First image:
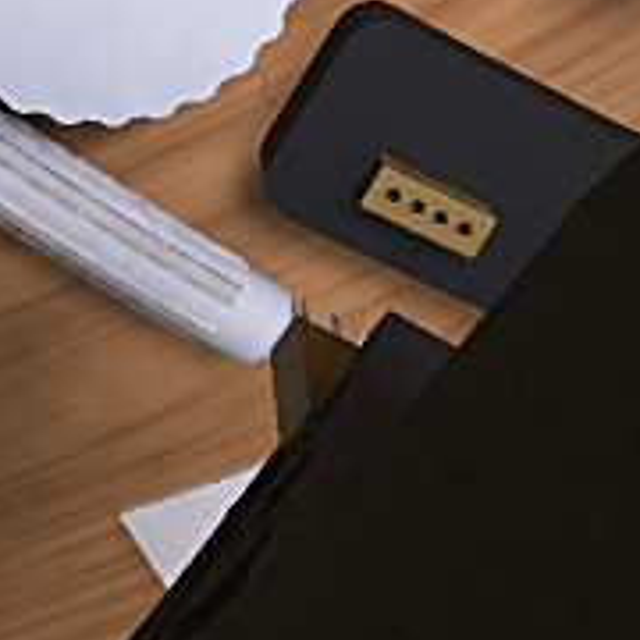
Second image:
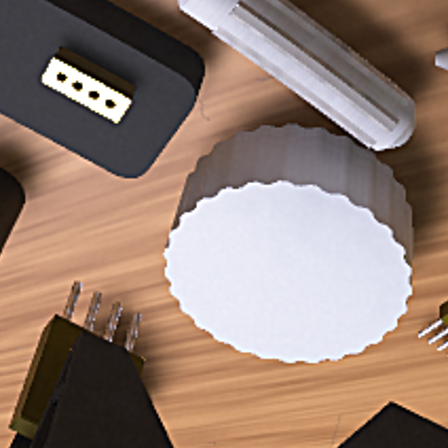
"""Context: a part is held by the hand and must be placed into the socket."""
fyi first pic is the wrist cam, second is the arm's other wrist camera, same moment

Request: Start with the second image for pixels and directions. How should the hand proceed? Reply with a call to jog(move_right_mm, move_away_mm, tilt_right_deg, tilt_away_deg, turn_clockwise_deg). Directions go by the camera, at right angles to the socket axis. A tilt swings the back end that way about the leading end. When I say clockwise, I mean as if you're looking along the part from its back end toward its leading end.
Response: jog(-17.2, -1.1, -2, -1, -2)

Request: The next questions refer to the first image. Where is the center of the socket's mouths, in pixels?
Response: (429, 213)

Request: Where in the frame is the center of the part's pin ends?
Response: (346, 328)

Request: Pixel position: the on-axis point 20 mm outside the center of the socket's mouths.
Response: (459, 279)

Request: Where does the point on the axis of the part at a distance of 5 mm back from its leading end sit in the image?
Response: (352, 351)

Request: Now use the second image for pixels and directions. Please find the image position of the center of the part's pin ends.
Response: (107, 299)

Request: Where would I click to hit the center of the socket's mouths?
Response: (85, 90)

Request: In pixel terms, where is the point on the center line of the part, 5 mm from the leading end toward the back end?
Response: (100, 324)

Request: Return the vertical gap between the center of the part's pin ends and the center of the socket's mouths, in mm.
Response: 45.1 mm

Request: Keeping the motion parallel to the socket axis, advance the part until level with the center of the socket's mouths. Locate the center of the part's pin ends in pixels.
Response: (167, 129)

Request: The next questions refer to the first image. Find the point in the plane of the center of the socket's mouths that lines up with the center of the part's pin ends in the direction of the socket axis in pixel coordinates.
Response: (304, 162)

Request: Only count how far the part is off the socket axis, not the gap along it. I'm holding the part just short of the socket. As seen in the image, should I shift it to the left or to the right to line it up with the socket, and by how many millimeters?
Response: To the right, 12.5 mm

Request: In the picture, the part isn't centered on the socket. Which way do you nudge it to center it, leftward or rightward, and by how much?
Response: Rightward, 12.5 mm
